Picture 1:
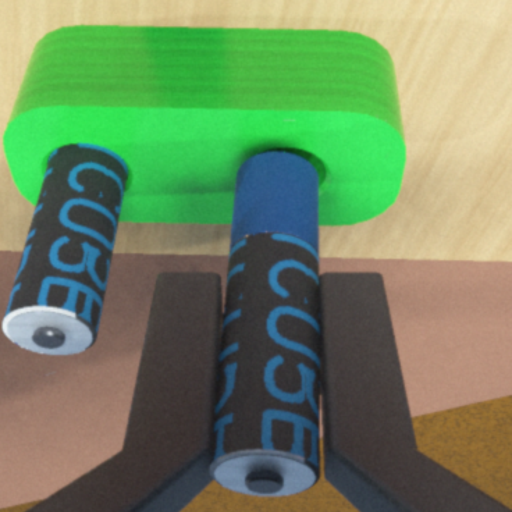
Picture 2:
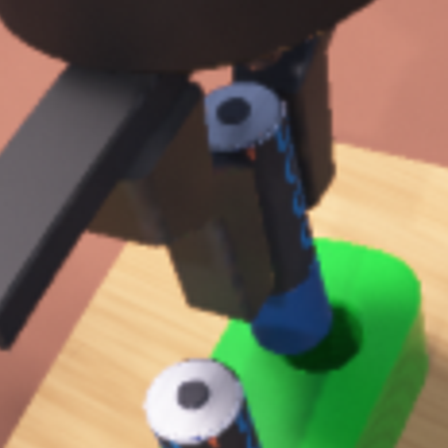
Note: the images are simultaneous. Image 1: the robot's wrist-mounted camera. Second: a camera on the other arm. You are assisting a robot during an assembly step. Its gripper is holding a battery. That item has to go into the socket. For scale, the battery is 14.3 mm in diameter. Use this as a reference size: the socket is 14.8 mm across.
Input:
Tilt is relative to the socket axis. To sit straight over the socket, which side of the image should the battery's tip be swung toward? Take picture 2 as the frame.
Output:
Left
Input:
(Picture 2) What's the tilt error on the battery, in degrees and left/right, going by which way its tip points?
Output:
2° right
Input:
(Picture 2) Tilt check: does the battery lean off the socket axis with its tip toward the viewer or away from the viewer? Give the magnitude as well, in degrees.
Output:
0°
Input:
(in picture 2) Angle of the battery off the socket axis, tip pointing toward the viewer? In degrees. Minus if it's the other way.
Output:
0
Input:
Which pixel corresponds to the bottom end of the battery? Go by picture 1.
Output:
x=277, y=178
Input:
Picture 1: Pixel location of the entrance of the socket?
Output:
x=285, y=177
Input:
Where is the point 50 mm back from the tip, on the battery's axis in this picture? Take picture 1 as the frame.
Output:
x=264, y=476
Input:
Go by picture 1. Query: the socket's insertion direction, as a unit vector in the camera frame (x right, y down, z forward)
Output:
[0.02, -0.70, 0.72]
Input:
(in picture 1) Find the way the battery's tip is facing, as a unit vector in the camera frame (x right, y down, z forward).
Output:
[0.04, -0.68, 0.73]
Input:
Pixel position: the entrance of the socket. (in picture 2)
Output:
x=321, y=335
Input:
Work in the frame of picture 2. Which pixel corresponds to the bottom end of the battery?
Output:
x=291, y=321
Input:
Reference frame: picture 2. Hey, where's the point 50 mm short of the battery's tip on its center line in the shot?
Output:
x=234, y=114
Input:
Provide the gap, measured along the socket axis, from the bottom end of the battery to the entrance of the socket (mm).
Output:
4 mm
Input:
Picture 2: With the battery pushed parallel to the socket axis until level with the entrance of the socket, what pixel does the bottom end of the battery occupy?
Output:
x=294, y=335
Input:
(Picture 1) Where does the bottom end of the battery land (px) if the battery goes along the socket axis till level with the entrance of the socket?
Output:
x=277, y=160
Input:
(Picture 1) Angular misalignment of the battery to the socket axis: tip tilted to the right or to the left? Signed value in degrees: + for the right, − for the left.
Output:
1
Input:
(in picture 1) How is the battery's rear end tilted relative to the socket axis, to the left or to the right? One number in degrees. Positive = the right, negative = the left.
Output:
-1
